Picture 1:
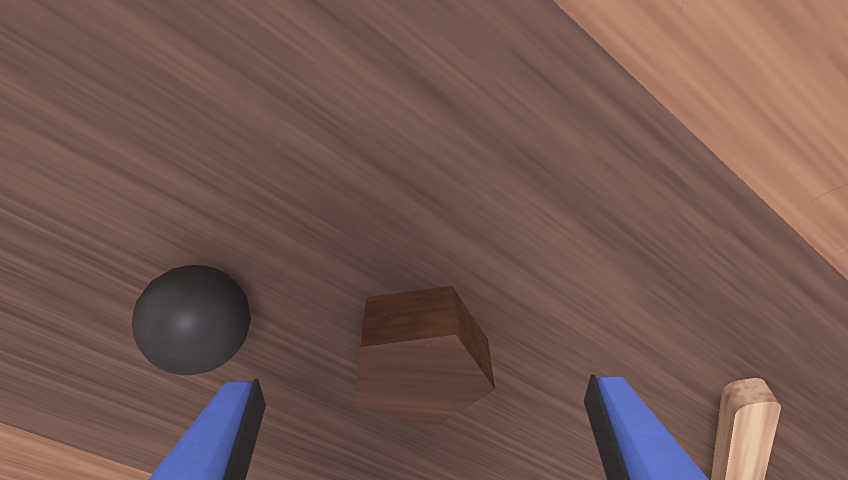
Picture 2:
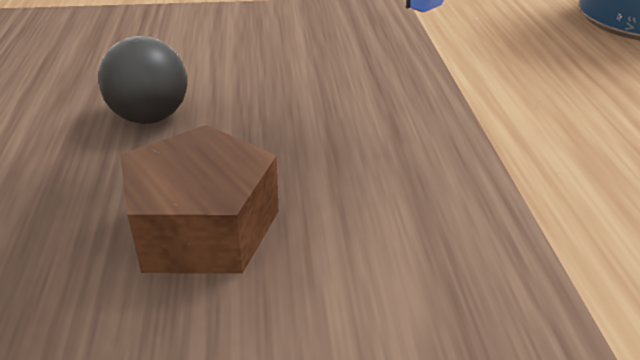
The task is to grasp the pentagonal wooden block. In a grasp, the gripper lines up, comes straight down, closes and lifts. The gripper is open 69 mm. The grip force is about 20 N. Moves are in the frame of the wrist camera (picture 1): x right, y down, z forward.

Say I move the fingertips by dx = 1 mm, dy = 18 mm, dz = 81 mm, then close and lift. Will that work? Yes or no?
Yes

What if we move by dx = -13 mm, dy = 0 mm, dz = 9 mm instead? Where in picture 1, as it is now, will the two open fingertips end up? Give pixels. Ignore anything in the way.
(218, 381) and (520, 377)

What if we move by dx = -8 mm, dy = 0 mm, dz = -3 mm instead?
(221, 396) and (555, 392)

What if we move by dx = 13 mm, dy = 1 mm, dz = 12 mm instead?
(332, 381) and (625, 377)

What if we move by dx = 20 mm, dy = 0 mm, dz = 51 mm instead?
(378, 344) and (601, 341)

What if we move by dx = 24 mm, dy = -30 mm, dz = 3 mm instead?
(377, 249) and (691, 246)

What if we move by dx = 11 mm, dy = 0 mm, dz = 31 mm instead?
(336, 359) and (591, 356)
